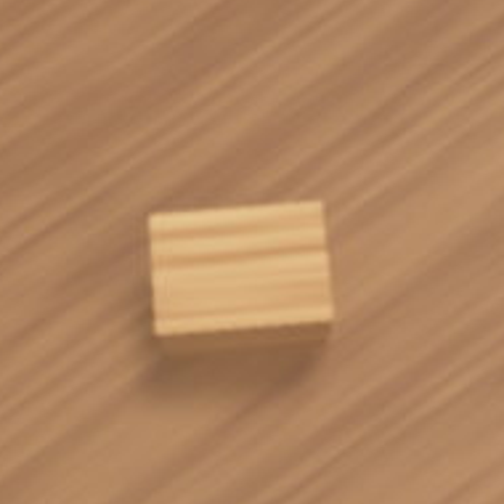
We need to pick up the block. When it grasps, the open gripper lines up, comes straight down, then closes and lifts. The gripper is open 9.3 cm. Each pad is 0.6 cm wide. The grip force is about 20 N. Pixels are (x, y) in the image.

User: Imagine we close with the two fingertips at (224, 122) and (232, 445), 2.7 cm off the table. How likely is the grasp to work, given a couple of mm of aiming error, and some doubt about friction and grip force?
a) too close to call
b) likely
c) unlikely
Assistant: b
